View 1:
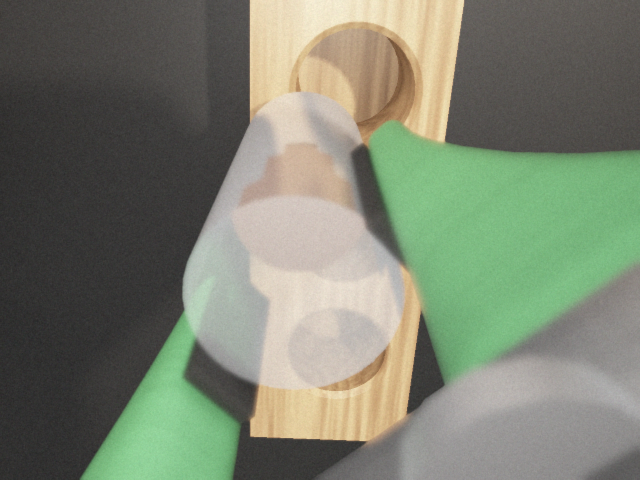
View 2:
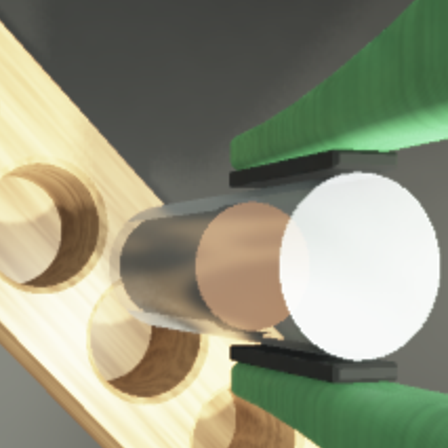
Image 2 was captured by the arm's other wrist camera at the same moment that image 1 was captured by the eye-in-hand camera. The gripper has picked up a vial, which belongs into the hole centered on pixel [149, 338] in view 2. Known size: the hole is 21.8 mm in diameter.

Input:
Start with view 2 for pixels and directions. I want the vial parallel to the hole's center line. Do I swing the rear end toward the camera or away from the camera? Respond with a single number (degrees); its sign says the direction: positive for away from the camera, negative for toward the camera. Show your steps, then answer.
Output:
Tip at x=163, y=266
50 mm back along its center line: x=346, y=266
If it were straight, that would be at x=346, y=266
The difference has a component of 0.0 px toward the camera
At about 7.53 px/mm, that's 0.0 / 7.53 = 0.0 mm
Its rear end leans asin(0.0 / 50) = 0° that way
So: 0
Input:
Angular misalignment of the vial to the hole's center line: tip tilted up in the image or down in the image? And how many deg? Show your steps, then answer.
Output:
Tip at x=163, y=266
50 mm back along its center line: x=346, y=266
If it were straight, that would be at x=346, y=266
The difference has a component of 0.0 px up in the image
At about 8.73 px/mm, that's 0.0 / 8.73 = 0.0 mm
Its rear end leans asin(0.0 / 50) = 0° that way
So: 0°
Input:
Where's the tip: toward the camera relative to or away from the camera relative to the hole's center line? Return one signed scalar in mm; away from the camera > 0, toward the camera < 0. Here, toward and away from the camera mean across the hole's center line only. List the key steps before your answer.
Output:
Tip at x=163, y=266, hole at x=149, y=338
Gap along the axis ≈ 6.3 mm
Pushed straight in, it lands at x=148, y=266
Its miss has a component of 7.6 px toward the camera
Scale that way ≈ 5.11 px/mm
Offset = 7.6 / 5.11 = 1.5 mm
So: -1.5
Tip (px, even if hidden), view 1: x=303, y=150
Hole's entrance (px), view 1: x=355, y=93
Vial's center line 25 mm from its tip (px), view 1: x=300, y=199
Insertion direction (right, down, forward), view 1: [0.01, -0.41, 0.91]
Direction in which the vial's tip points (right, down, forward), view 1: [0.01, -0.41, 0.91]
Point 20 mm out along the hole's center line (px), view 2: x=200, y=348
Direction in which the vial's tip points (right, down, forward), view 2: [-0.26, 0.00, 0.97]
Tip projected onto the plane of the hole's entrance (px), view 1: x=303, y=141
